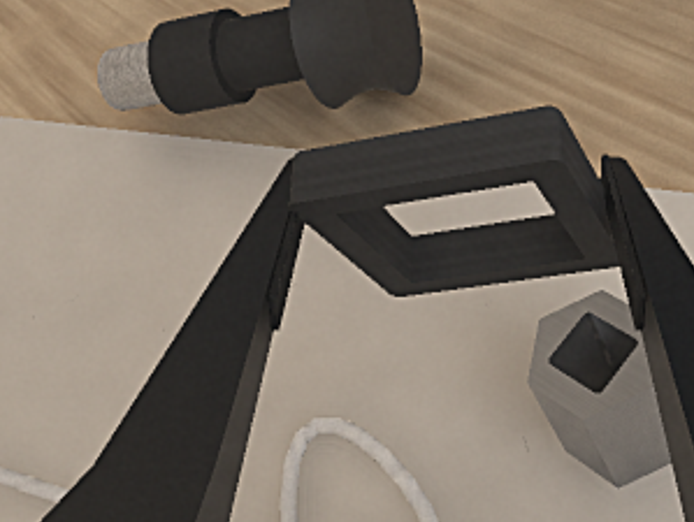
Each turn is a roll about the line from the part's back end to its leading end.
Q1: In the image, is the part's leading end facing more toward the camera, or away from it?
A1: Away

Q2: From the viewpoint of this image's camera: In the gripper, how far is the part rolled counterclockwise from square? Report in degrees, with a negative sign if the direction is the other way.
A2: 20

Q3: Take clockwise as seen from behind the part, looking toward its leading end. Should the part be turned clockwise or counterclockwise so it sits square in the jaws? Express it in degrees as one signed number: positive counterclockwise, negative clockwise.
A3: -20
